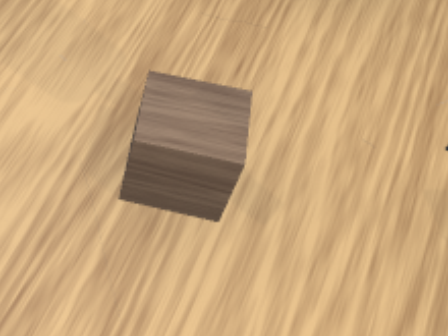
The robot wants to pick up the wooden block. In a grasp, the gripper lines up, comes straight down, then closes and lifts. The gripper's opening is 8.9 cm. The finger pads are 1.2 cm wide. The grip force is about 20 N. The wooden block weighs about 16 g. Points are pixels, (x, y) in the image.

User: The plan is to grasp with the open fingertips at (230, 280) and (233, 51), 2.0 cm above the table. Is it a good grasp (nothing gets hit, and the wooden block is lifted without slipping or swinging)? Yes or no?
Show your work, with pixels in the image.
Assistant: Way in: clear.
The fingers overlap it by 0.9 cm from their tips.
Width at the pads: 2.9 cm
Once gripped, the pads press on it head-on.
Weight: about 16 g
Center of mass: (183, 146), 1.3 cm horizontally from the middle of where it's gripped
The pads can hold that.
Answer: Yes
